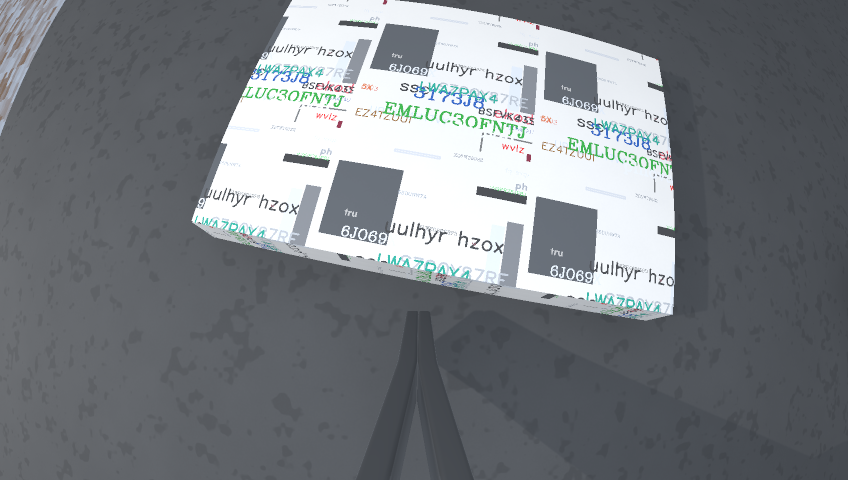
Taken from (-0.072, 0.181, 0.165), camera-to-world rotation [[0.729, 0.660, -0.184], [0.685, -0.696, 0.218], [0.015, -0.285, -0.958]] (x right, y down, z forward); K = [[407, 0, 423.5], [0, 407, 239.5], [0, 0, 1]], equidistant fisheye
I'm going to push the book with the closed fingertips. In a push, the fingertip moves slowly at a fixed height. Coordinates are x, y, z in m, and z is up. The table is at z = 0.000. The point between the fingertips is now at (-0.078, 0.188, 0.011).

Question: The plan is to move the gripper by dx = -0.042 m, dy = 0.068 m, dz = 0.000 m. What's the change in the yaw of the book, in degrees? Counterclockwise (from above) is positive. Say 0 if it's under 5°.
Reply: 0

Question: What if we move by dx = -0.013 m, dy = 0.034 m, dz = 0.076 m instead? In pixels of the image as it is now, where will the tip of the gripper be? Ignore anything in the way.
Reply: (483, 155)

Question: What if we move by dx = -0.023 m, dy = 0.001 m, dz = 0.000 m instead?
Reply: (375, 290)

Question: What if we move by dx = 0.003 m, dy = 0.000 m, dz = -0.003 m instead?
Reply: (424, 339)
